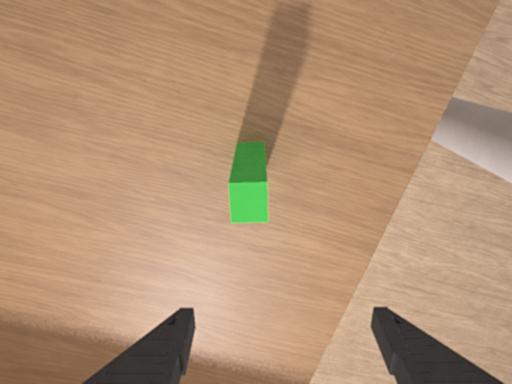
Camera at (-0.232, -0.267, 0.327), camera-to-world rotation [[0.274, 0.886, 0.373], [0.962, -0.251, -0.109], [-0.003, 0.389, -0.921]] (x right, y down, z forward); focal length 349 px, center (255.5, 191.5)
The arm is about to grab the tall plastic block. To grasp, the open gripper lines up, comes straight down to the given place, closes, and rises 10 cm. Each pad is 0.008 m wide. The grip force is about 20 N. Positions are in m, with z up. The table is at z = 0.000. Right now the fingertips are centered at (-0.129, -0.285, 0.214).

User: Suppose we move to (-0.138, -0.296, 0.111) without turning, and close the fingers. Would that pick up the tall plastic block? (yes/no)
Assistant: no
